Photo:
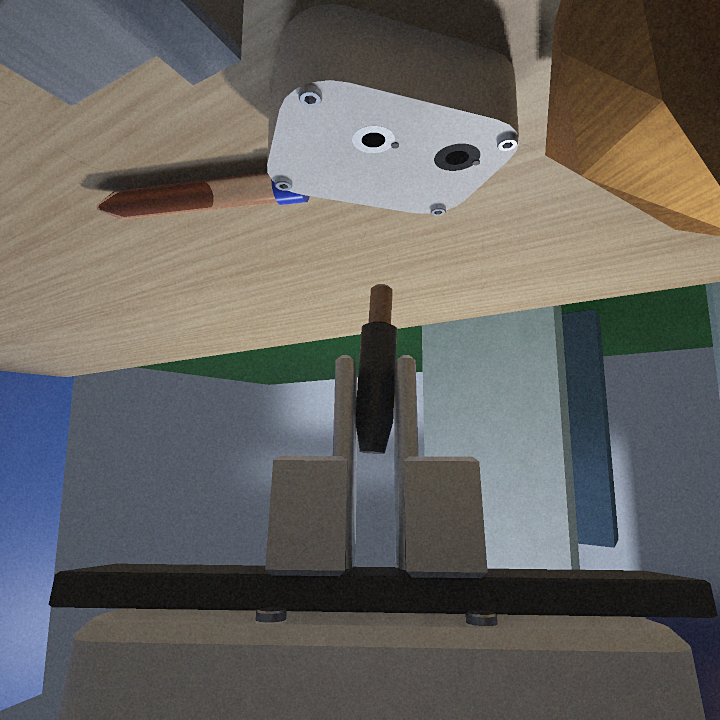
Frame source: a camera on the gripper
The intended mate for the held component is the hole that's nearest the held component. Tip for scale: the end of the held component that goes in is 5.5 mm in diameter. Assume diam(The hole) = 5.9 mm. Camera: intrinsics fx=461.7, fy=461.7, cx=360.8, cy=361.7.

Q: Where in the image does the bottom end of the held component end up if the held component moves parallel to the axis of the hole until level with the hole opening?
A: [380, 158]
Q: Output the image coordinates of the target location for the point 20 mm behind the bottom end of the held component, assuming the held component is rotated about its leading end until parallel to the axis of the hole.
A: [382, 366]
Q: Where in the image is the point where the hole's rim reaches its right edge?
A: [385, 139]
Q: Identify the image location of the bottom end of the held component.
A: [381, 287]
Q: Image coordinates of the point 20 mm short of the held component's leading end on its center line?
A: [377, 364]
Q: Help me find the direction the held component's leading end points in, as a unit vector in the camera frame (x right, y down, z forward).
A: [0.06, -0.96, 0.27]
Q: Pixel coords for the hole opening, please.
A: [373, 140]
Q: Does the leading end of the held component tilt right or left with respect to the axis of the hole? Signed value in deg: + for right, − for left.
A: 3
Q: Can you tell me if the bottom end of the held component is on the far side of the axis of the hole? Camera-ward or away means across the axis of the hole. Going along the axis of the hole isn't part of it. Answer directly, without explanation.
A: yes
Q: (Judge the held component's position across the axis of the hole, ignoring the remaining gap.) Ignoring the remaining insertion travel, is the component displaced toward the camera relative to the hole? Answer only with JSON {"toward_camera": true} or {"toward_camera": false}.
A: {"toward_camera": false}
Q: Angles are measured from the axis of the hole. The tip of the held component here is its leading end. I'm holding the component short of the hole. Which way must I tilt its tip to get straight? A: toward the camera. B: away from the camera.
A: A
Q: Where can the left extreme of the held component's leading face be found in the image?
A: [374, 286]
